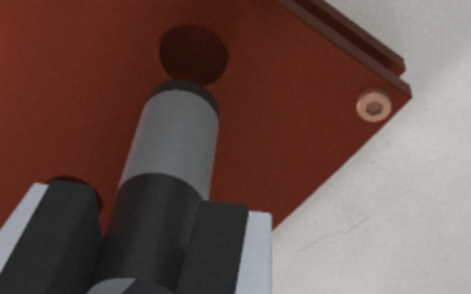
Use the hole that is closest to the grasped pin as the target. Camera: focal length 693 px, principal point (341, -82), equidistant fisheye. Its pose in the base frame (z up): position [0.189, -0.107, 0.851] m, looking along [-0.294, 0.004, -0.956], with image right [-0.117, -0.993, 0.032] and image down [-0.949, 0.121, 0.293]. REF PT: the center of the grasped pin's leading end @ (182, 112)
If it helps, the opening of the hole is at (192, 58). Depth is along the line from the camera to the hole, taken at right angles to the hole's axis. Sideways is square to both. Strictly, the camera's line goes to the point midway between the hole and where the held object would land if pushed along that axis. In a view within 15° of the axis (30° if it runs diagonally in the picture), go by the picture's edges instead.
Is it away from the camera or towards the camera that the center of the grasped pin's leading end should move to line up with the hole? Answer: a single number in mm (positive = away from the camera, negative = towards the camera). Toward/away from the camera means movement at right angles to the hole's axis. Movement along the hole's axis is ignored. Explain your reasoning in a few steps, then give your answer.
Tip at (182, 112), hole at (192, 58)
Gap along the axis ≈ 15.0 mm
Pushed straight in, it lands at (195, 69)
Its miss has a component of 9.9 px away from the camera
Scale that way ≈ 4.46 px/mm
Offset = 9.9 / 4.46 = 2.2 mm
Answer: -2.2
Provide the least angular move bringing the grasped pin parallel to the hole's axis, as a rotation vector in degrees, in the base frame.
[-2, 0, 0]
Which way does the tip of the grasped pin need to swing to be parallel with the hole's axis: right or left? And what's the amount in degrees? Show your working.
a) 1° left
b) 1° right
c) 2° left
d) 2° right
Tip at (182, 112)
30 mm back along its center line: (156, 228)
If it were straight, that would be at (147, 228)
The difference has a component of 8.6 px right
At about 7.35 px/mm, that's 8.6 / 7.35 = 1.2 mm
Its tail end leans asin(1.2 / 30) = 2° that way, so its tip points left
Answer: d
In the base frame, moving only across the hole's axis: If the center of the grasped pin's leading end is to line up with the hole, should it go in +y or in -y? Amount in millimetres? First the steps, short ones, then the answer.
Move right ≈ -1.3 mm, along [-0.46, -0.89, 0.00]
Move away from the camera ≈ -2.2 mm, along [-0.89, 0.46, 0.00]
y: -1.3 × -0.89 + -2.2 × 0.46 = 0.1 mm
Answer: 0.1 mm +y
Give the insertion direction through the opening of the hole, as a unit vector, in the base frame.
[0.00, 0.00, -1.00]
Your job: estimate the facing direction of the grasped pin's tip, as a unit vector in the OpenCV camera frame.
[-0.07, -0.29, 0.95]
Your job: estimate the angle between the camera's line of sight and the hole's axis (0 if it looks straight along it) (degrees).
30
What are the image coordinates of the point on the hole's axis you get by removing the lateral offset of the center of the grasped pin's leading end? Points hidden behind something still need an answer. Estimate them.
(178, 99)
